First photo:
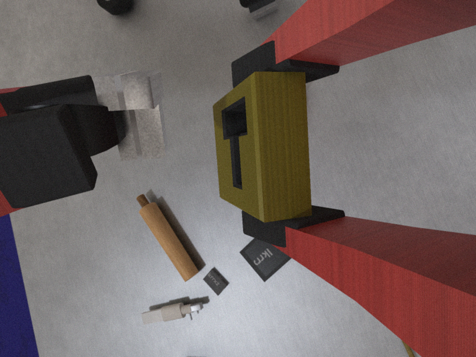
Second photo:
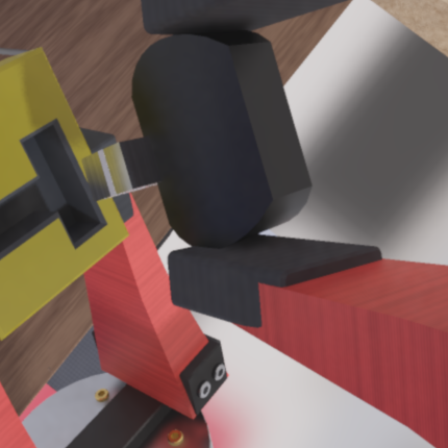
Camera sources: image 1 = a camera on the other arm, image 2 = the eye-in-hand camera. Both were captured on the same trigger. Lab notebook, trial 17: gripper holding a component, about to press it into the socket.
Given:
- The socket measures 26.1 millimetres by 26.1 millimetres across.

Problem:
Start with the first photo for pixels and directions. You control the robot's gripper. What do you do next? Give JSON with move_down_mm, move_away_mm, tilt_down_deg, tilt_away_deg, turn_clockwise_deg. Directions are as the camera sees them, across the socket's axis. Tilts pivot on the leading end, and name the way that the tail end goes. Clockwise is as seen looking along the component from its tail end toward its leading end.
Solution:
{"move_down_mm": 11.4, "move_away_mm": -2.4, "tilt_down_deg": -1, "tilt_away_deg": -11, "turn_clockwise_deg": -18}
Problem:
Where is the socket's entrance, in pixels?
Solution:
[234, 146]
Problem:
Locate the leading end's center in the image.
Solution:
[161, 114]
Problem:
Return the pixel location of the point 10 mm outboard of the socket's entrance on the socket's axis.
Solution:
[205, 148]
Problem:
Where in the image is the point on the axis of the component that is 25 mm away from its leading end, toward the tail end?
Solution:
[79, 119]
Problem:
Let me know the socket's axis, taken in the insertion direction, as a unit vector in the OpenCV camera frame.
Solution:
[0.95, -0.10, 0.29]
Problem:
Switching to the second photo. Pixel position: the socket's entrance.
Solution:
[37, 204]
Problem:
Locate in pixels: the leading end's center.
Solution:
[137, 168]
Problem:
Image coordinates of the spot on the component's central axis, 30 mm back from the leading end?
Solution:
[241, 129]
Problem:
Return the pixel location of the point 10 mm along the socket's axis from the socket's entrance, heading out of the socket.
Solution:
[64, 204]
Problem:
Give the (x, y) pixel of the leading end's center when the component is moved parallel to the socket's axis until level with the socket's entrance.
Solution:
[72, 172]
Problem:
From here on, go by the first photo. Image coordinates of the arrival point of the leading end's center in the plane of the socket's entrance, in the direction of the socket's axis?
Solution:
[230, 112]
